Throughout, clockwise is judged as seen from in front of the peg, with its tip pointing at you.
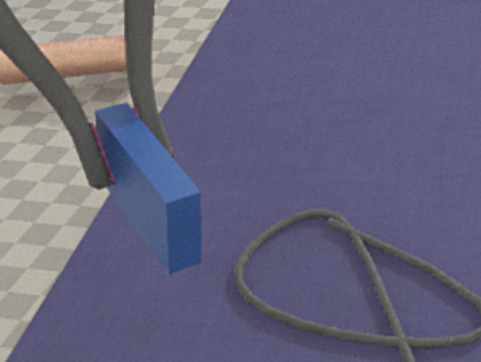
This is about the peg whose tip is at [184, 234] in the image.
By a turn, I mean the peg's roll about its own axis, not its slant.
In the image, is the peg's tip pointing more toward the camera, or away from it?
Toward

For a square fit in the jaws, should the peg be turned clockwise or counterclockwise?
Counterclockwise

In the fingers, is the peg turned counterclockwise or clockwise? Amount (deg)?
10° clockwise
